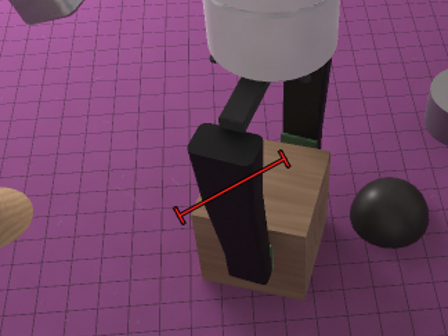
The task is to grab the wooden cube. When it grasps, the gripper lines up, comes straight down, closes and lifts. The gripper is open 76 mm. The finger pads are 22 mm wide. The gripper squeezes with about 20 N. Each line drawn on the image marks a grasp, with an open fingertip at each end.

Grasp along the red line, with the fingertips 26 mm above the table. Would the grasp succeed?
No.
